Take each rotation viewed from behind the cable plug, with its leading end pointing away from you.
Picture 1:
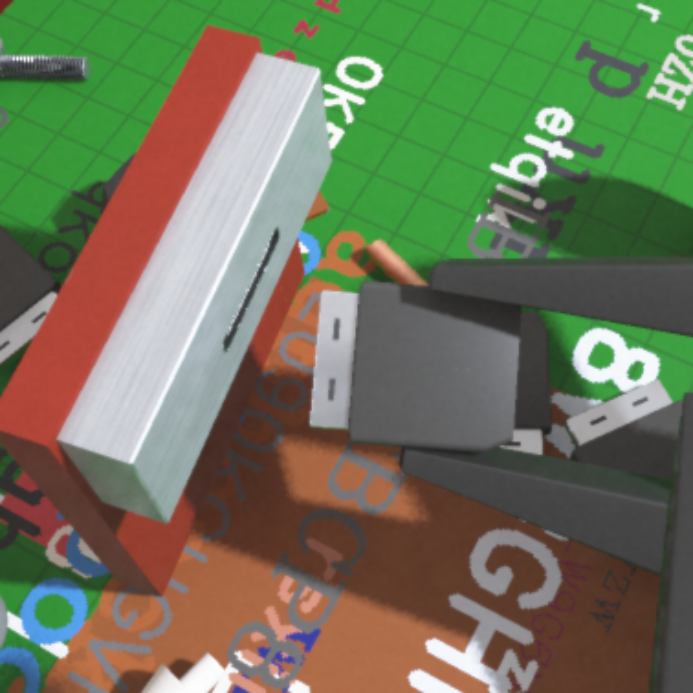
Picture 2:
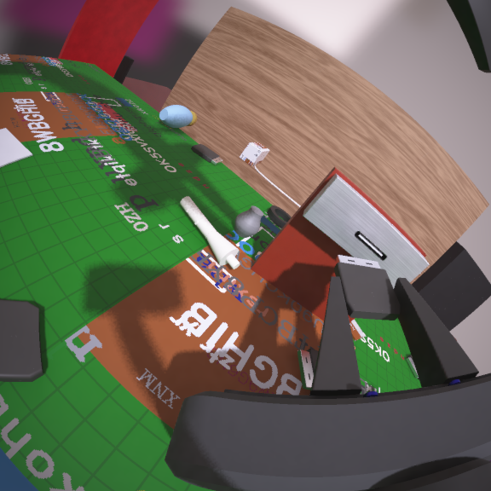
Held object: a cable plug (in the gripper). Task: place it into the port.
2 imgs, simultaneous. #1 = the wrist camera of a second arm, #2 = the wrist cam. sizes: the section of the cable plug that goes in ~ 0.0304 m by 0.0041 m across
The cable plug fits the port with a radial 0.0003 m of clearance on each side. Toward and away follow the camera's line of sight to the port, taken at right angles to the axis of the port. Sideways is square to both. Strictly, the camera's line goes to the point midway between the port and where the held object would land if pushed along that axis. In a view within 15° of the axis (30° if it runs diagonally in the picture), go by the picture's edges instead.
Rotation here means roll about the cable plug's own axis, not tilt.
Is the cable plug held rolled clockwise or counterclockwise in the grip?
clockwise
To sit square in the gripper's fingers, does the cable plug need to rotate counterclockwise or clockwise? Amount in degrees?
13.4° counterclockwise
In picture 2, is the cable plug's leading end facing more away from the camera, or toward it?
away
